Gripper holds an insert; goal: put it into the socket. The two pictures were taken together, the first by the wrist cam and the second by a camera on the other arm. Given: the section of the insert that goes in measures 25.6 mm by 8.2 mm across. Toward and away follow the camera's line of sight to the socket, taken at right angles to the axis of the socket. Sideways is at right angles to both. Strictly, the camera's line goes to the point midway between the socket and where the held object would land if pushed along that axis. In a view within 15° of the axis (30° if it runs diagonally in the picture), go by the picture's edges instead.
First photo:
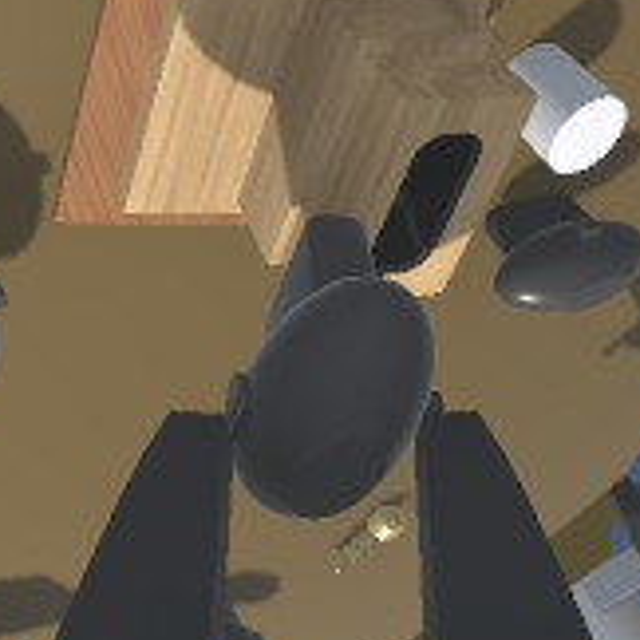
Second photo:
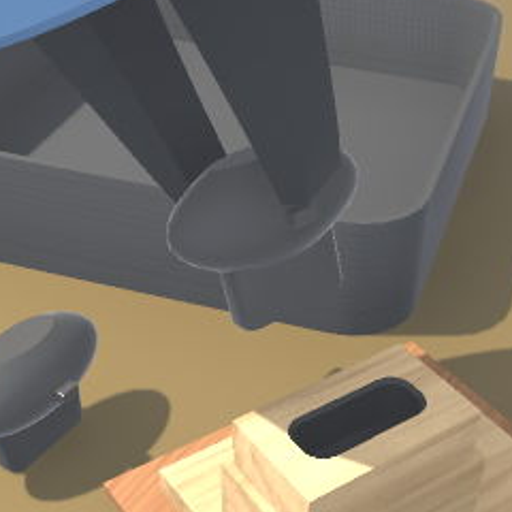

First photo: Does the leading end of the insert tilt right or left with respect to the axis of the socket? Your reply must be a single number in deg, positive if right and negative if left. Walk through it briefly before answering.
Leading end at (313, 275)
30 mm back along its center line: (334, 462)
If it were straight, that would be at (414, 448)
The difference has a component of 71.0 px left
At about 8.84 px/mm, that's 71.0 / 8.84 = 8.0 mm
Its rear end leans asin(8.0 / 30) = 15° that way, so its leading end points right
Final answer: 15

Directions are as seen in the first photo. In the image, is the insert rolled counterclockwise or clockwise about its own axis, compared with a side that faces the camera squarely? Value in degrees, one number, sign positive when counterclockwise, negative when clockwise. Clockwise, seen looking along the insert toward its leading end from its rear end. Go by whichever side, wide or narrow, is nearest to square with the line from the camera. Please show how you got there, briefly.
Across its leading end, its midline runs from (284, 272) to (341, 279)
Square to the camera, that would run from (284, 278) to (342, 273)
So it's rolled about 20° clockwise
Final answer: -20

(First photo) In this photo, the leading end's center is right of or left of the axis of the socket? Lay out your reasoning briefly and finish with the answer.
Leading end at (313, 275), socket at (423, 208)
Gap along the axis ≈ 12.4 mm
Pushed straight in, it lands at (280, 216)
Its miss has a component of 124.5 px left
Scale that way ≈ 6.65 px/mm
Offset = 124.5 / 6.65 = 18.7 mm
Final answer: Left

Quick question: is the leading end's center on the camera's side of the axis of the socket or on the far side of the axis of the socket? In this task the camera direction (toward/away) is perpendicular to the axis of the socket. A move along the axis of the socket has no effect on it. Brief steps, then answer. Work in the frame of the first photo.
The first photo: leading end at (313, 275), socket at (423, 208)
The second photo: leading end at (289, 304), socket at (358, 415)
Let g be the gap along the axis, d the offset away from the first photo's camera, and s the offset to the right in the first photo
s ≈ -18.7 mm
In the first photo it looks -0.6 mm out along the axis: 0.8 g + 0.59 d + 0.05 s = -0.6
In the second photo it looks 21.8 mm out along the axis: 0.73 g - 0.68 d - 0.09 s = 21.8
Solving: g = 12.4 mm, d = -16.3 mm
Final answer: Camera's side

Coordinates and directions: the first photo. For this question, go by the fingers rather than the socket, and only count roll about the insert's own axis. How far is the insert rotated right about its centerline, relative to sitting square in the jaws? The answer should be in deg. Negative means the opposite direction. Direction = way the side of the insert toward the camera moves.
16

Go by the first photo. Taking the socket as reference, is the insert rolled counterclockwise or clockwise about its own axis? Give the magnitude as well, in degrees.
Counterclockwise, 2 degrees

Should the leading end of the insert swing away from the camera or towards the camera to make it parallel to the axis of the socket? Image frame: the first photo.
Towards

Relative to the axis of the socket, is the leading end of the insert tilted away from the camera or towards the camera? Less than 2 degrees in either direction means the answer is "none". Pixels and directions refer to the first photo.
Away
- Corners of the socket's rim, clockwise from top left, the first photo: (425, 139), (484, 137), (421, 267), (364, 273)
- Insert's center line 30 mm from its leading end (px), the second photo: (257, 165)
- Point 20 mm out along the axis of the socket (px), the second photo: (365, 338)
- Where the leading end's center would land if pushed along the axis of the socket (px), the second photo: (288, 350)
